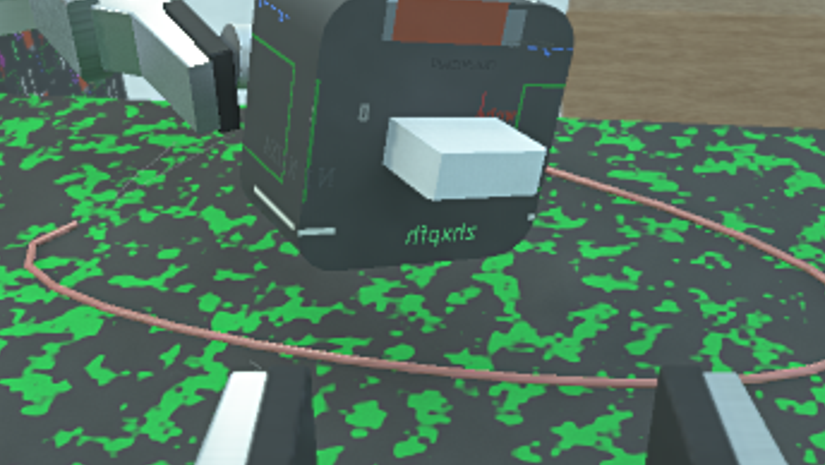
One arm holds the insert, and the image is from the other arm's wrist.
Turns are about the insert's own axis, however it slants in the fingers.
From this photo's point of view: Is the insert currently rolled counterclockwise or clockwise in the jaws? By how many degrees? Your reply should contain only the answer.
14 degrees clockwise
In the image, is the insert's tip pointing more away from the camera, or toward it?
toward
